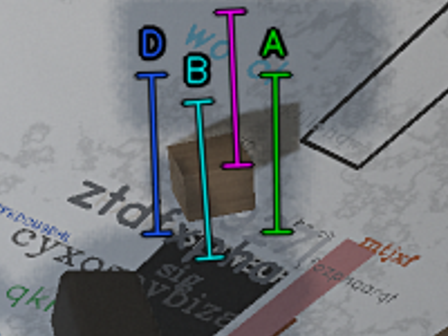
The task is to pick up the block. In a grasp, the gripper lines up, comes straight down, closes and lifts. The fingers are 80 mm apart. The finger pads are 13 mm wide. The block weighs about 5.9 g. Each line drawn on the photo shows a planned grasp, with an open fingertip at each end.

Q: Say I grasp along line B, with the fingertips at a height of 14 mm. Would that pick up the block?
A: Yes
